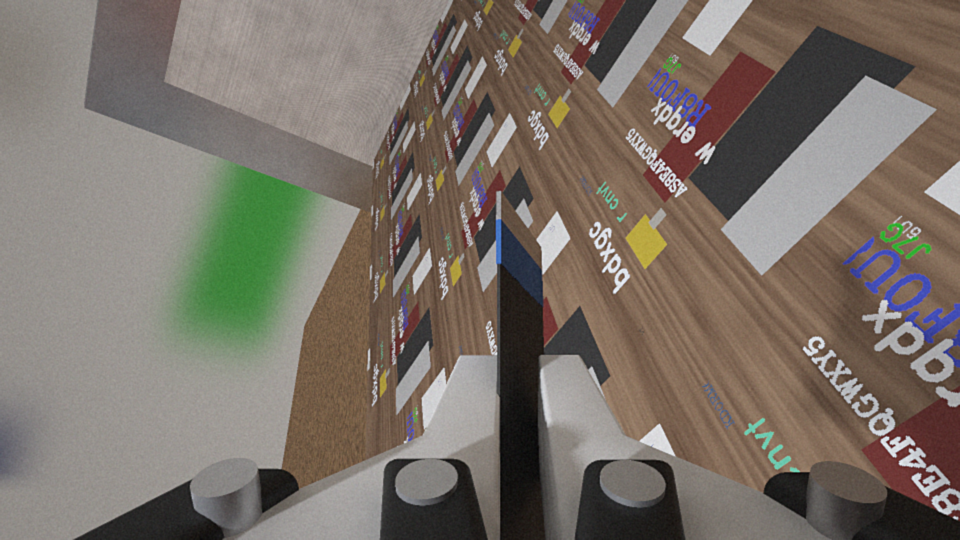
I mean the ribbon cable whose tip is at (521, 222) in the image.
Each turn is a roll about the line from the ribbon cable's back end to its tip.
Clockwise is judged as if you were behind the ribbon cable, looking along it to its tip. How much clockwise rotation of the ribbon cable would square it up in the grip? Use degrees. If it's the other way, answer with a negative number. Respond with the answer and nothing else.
19
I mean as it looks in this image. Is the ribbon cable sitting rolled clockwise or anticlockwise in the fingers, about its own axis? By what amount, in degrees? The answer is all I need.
Anticlockwise, 19°
